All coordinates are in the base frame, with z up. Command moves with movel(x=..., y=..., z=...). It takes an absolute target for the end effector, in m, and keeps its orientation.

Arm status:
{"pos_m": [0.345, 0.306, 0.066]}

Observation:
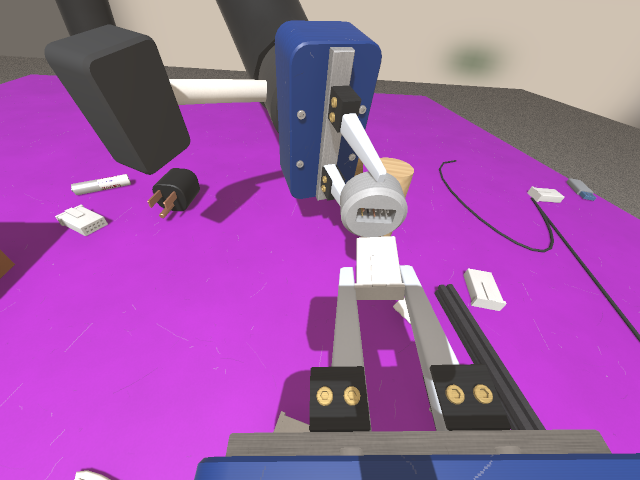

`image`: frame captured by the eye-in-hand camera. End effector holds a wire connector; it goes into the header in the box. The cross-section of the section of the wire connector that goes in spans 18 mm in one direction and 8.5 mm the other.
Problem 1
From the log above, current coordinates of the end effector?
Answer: [0.345, 0.306, 0.066]
